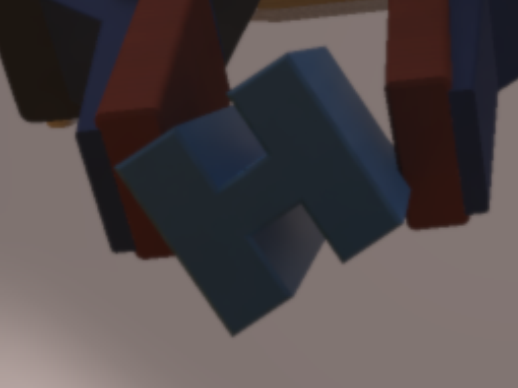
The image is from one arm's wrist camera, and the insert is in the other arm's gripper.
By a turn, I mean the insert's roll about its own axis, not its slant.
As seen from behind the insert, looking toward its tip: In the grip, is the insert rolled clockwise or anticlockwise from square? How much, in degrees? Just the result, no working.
27 deg clockwise
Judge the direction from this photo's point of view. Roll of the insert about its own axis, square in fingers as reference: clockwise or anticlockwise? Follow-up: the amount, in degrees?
27 deg anticlockwise
